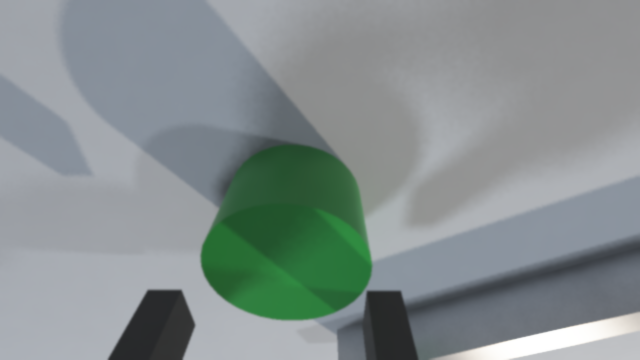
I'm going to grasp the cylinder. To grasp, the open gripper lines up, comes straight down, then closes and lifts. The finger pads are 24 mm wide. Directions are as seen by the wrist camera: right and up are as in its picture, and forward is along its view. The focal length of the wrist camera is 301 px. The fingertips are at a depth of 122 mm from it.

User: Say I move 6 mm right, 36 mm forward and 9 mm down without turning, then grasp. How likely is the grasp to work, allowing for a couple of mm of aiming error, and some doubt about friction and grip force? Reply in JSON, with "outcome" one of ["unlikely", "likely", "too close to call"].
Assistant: {"outcome": "unlikely"}
